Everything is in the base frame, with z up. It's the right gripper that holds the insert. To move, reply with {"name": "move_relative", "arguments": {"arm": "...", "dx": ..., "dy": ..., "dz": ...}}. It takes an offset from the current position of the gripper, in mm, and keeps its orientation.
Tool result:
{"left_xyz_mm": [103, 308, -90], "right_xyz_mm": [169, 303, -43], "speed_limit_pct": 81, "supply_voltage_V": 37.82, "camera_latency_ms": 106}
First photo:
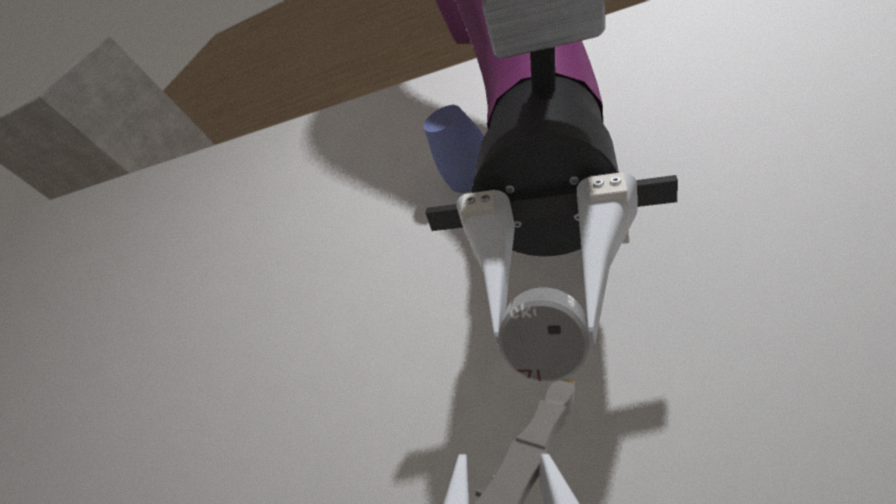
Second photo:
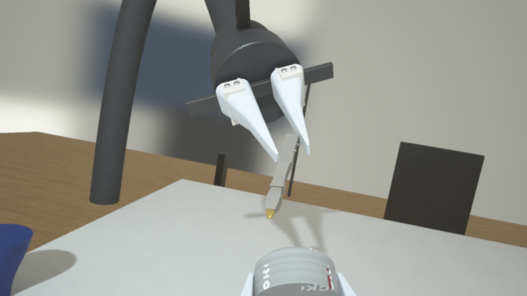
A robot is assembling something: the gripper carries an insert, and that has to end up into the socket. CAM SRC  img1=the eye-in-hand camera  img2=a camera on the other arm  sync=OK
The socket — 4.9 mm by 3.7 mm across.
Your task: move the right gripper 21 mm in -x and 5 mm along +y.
{"name": "move_relative", "arguments": {"arm": "right", "dx": -21, "dy": 5, "dz": 0}}
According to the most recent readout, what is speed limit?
81%
